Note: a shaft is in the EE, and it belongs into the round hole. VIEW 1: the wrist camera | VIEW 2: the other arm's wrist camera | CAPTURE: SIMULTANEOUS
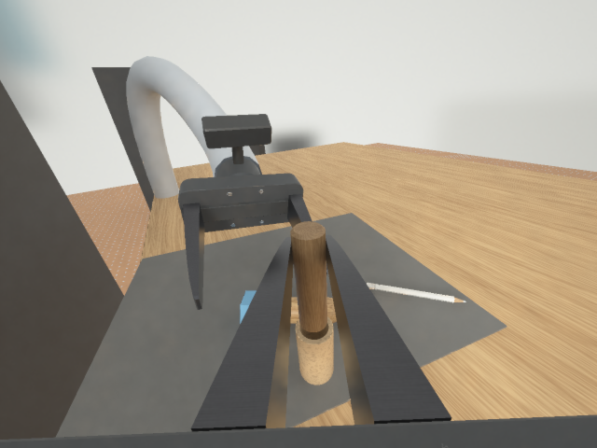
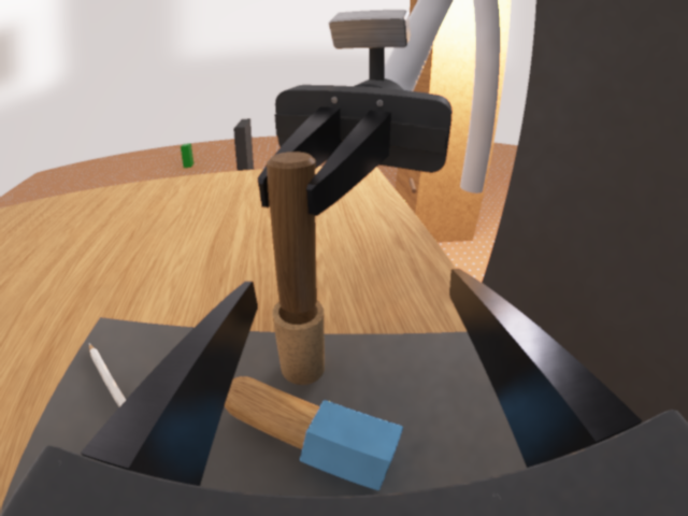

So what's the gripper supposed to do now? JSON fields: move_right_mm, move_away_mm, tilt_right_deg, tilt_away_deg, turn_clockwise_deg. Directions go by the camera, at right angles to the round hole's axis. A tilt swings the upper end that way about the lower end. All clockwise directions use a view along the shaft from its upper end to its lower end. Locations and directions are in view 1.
{"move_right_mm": 0.3, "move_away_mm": 0.4, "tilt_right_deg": 0, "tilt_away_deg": 0, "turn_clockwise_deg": 0}
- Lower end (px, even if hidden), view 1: (313, 321)
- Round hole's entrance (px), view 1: (314, 326)
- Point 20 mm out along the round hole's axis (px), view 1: (313, 308)
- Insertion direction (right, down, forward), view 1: [0.06, 0.89, 0.46]
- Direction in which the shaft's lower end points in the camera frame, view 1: [0.07, 0.89, 0.46]
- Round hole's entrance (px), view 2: (298, 310)
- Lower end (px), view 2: (298, 302)
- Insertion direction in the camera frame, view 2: [-0.03, 0.84, 0.55]
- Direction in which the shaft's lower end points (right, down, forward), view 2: [-0.03, 0.84, 0.55]
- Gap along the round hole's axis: 6.2 mm
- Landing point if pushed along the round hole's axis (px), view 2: (298, 310)
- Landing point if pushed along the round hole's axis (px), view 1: (313, 327)
